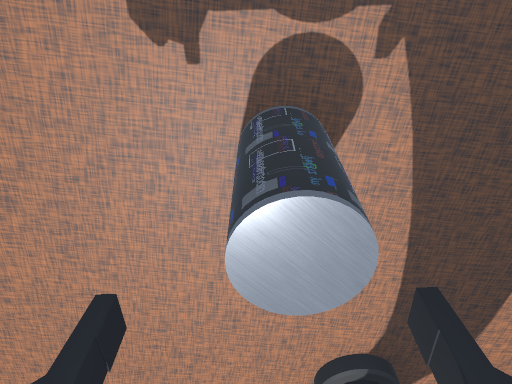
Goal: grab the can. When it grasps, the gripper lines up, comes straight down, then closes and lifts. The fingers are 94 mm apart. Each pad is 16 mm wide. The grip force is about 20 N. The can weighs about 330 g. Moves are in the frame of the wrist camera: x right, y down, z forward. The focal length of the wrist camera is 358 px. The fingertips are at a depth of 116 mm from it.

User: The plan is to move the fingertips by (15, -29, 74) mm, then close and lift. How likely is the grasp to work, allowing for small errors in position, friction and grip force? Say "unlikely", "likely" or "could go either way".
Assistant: likely
